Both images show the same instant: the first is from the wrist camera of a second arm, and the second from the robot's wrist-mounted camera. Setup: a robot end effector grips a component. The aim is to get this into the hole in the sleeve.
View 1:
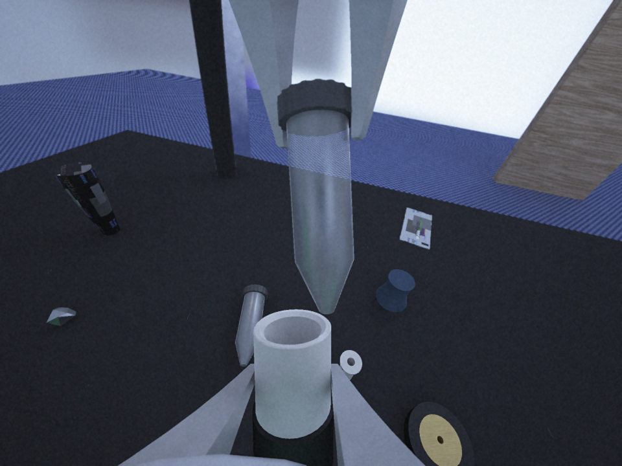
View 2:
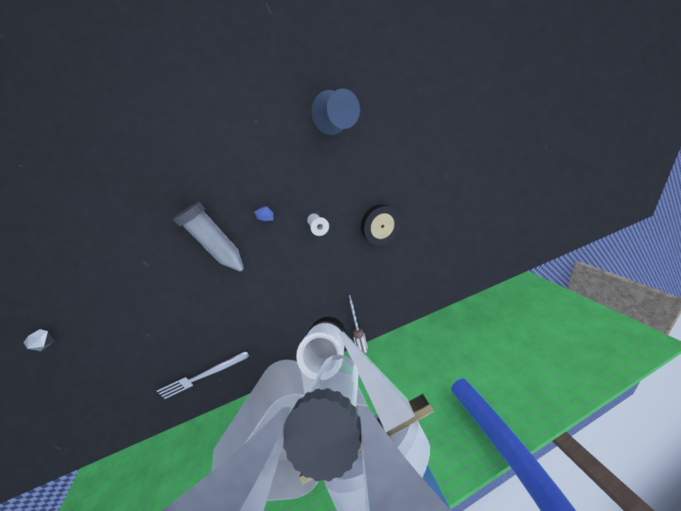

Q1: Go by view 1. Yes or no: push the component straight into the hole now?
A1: No. Swing the component's rear end 3° right, pivoting on its tip. Move the component 15.1 mm left and 9.7 mm away from the camera. Then slide it straight in.
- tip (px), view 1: [326, 311]
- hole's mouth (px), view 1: [292, 325]
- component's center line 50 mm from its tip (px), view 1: [320, 191]
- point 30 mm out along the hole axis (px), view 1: [292, 262]
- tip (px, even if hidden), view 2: [342, 362]
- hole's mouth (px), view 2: [319, 356]
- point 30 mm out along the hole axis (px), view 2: [313, 371]
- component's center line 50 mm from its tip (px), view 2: [333, 395]
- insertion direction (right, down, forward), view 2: [0.02, 0.08, 1.00]
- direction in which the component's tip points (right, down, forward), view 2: [0.08, 0.08, 0.99]
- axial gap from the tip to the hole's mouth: 11.2 mm
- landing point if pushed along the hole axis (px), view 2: [343, 357]
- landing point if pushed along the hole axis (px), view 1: [326, 336]
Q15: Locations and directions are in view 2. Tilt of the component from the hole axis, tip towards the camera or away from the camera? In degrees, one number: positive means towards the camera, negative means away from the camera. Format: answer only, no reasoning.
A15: 1
